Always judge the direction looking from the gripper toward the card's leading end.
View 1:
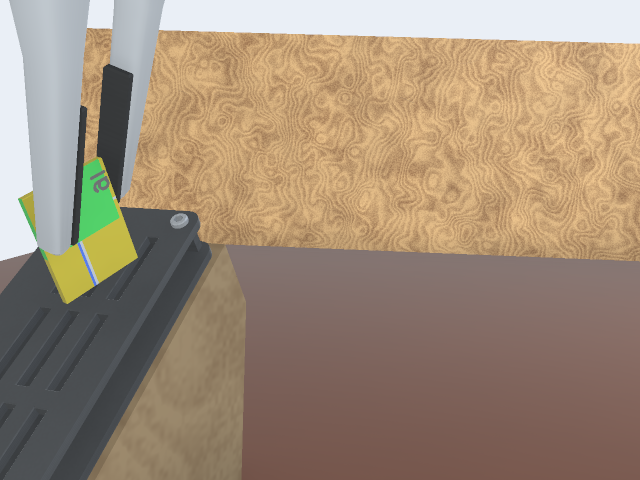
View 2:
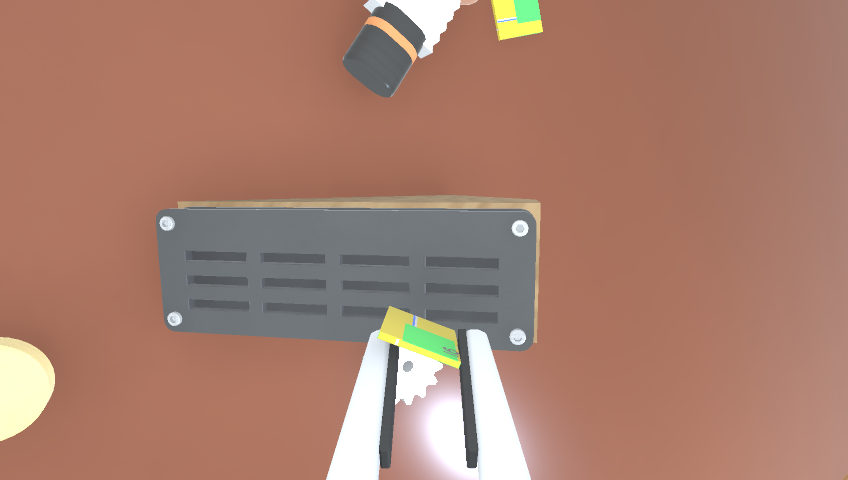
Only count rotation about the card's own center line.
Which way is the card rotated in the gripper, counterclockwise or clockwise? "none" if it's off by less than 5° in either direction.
Clockwise
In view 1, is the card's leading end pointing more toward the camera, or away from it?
Away
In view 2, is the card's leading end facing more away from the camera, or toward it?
Away
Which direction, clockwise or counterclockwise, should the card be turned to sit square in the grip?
Counterclockwise
